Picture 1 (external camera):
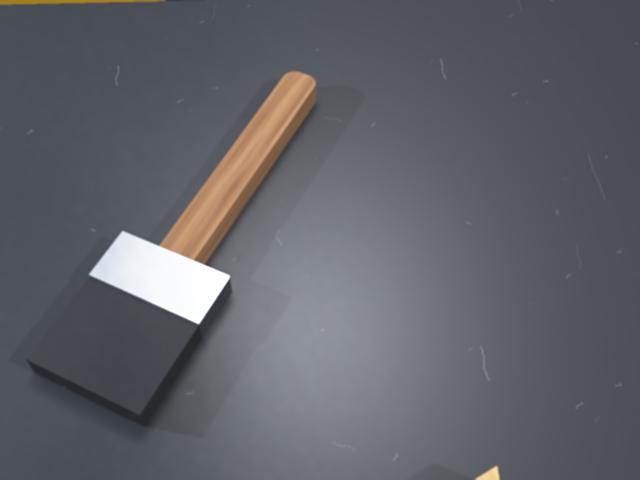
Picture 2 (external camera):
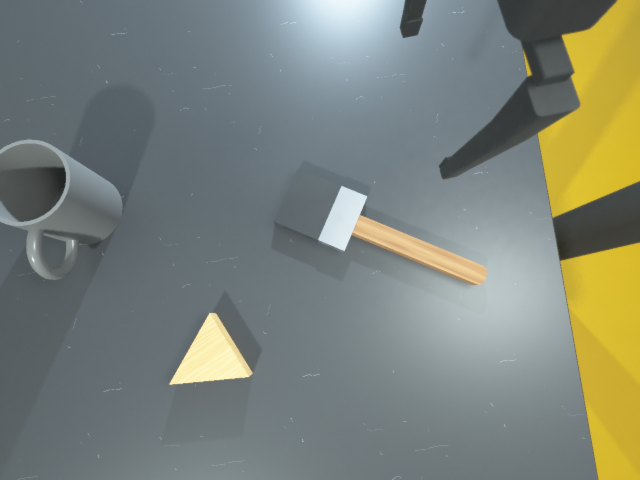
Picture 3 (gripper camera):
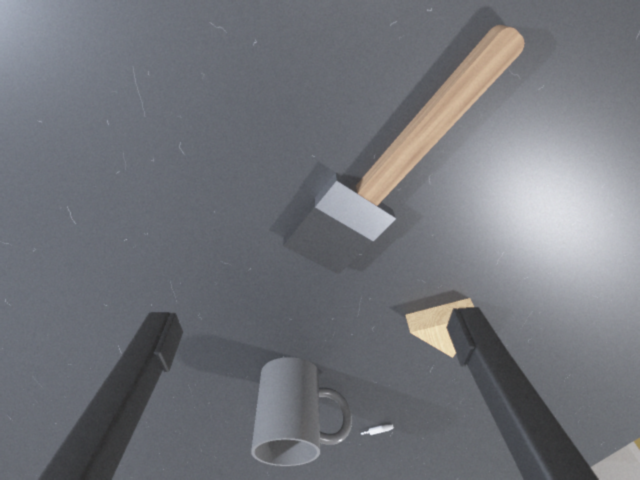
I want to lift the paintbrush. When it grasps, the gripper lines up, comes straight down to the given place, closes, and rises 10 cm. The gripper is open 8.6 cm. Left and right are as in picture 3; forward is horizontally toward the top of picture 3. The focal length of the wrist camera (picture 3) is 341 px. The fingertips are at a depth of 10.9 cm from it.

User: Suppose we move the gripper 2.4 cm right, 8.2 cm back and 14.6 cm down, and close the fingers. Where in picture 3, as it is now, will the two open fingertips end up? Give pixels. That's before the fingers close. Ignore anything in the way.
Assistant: (291, 241) and (397, 239)

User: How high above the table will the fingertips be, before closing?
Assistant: 0.7 cm

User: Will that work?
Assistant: No

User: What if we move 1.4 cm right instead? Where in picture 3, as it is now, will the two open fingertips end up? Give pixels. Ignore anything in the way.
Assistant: (225, 321) and (492, 316)

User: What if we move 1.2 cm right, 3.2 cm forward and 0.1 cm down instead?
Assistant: (196, 242) and (520, 237)

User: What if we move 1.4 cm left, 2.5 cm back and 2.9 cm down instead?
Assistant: (182, 305) and (383, 302)

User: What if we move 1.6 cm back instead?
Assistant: (191, 351) and (438, 346)
